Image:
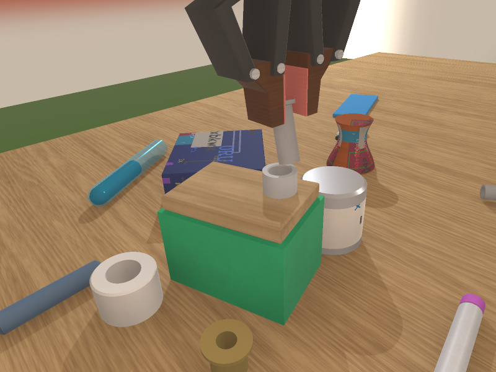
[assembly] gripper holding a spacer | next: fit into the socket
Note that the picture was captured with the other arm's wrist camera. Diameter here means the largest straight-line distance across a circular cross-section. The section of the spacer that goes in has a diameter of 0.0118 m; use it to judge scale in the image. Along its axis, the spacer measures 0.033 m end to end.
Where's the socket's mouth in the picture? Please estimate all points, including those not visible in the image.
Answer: [279, 169]
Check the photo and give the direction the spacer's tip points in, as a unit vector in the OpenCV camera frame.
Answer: [0.18, 0.96, 0.22]
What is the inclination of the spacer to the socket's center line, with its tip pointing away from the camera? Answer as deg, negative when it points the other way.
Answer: -15
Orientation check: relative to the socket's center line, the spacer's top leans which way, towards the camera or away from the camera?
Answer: Away
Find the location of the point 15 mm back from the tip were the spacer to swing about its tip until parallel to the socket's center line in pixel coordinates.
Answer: [289, 136]
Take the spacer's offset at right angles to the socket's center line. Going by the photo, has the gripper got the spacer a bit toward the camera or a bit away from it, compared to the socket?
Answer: A bit away from the camera, 2.8 mm.
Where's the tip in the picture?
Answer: [289, 162]
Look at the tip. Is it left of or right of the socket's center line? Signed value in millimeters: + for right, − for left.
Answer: 5.4
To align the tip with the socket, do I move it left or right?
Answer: Left
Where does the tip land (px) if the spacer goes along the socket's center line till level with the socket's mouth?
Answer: [289, 167]
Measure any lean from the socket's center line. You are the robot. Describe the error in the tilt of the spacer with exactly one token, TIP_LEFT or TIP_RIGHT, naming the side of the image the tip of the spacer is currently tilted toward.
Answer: TIP_RIGHT
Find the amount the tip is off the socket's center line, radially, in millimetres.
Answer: 6.1
